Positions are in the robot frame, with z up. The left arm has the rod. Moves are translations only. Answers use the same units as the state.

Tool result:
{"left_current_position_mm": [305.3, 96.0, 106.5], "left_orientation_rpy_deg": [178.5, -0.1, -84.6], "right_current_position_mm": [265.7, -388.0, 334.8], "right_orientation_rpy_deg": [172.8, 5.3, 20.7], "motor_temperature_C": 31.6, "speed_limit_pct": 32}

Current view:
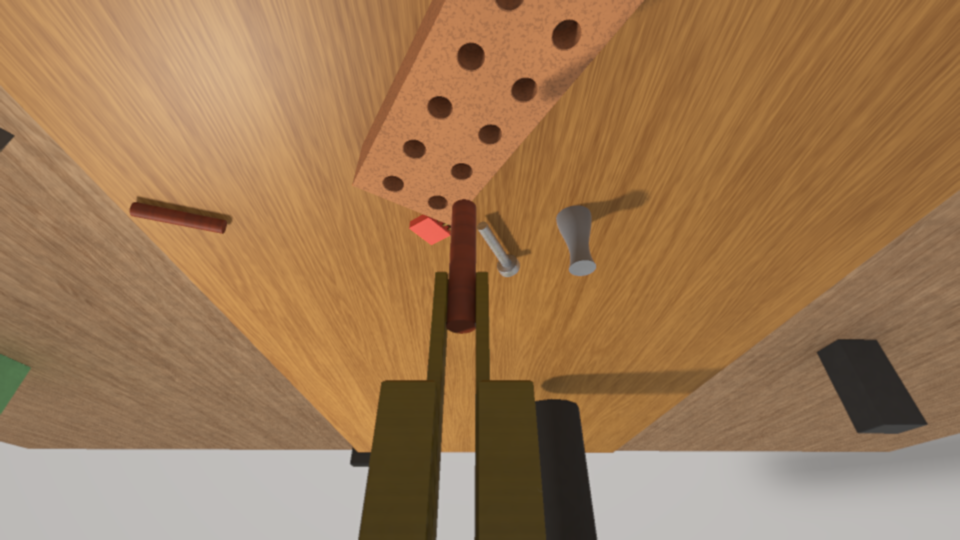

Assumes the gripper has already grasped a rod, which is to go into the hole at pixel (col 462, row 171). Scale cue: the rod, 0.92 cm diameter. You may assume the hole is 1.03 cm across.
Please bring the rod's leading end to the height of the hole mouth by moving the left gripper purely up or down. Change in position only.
[0.0, 0.0, -42.4]
